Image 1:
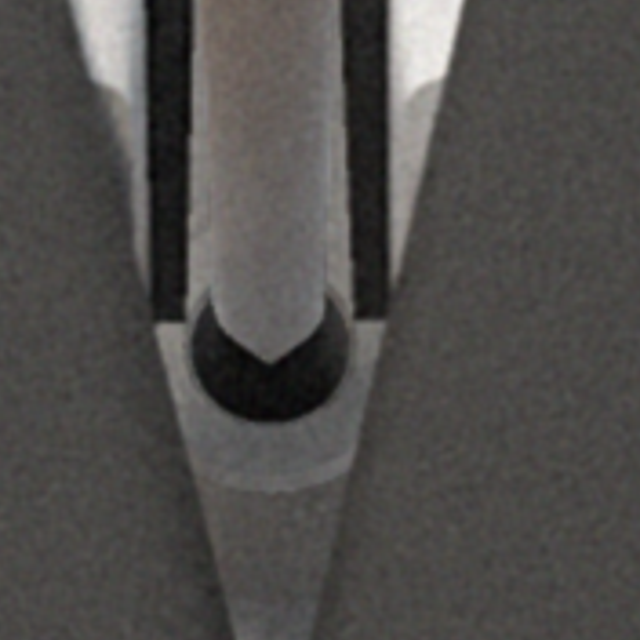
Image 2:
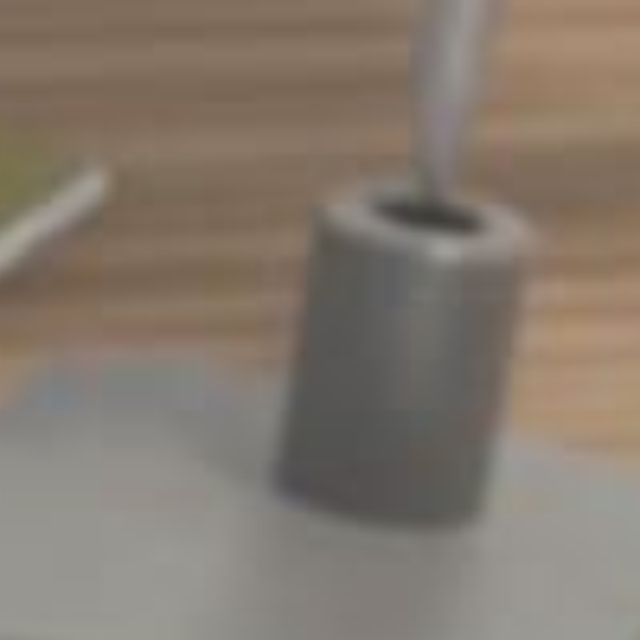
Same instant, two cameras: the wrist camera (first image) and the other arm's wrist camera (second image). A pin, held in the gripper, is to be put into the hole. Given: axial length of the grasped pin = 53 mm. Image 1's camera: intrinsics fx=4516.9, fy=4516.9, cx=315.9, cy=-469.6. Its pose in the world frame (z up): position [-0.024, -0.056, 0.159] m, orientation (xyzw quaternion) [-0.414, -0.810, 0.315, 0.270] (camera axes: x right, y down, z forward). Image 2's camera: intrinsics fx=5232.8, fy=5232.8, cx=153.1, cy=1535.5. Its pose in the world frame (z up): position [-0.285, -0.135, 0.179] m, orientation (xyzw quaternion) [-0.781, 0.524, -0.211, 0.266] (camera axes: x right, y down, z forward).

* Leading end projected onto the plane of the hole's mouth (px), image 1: x=270, y=356
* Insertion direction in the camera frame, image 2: [-0.15, 0.85, 0.50]

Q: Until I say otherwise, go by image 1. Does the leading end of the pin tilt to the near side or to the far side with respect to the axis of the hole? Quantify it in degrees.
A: 0 degrees
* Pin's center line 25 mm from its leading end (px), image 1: x=267, y=34
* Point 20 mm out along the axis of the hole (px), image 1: x=267, y=98
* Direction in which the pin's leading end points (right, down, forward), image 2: [-0.15, 0.85, 0.50]

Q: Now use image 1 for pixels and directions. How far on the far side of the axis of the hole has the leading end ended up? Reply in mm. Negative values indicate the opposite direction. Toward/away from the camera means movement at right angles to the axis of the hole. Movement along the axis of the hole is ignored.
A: 0

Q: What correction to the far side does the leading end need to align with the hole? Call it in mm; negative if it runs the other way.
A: 0
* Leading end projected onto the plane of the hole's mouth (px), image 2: x=426, y=210
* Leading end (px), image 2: x=426, y=207
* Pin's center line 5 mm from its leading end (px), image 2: x=448, y=88
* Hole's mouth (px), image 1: x=270, y=344
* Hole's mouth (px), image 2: x=428, y=213
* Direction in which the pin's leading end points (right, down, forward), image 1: [-0.01, 0.50, 0.87]
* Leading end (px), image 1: x=270, y=354

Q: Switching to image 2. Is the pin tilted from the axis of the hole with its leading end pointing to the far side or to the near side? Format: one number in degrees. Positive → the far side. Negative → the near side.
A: 0

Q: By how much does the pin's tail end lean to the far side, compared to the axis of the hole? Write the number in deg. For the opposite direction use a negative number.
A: 0
